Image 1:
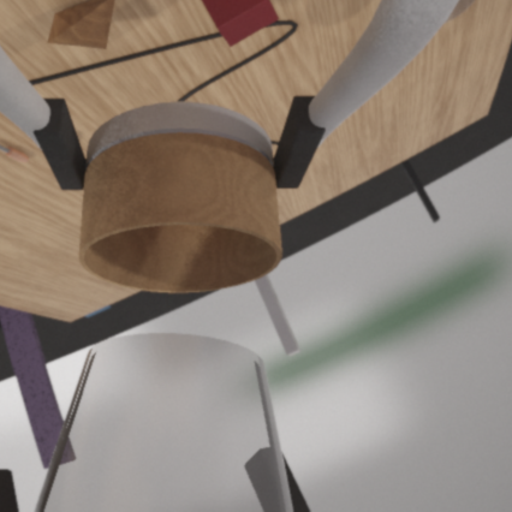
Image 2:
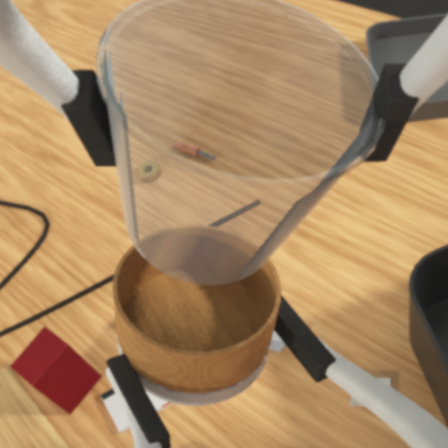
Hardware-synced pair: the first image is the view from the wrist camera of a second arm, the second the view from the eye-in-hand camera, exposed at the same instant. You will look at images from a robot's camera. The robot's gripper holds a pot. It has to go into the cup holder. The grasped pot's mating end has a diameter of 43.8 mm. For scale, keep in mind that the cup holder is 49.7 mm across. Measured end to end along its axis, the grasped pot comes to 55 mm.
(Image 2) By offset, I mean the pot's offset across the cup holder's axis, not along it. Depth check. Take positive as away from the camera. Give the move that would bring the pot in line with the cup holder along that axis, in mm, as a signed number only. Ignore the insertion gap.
-2.6
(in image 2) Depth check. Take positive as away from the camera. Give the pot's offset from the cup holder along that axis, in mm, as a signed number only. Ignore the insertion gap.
+2.6
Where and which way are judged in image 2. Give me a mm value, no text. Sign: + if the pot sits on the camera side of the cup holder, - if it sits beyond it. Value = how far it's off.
-2.6
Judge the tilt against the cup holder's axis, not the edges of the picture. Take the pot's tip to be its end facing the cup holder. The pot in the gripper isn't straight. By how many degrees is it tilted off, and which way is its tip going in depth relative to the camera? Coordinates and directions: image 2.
7°, tip away from the camera
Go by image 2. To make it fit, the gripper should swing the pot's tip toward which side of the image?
Right
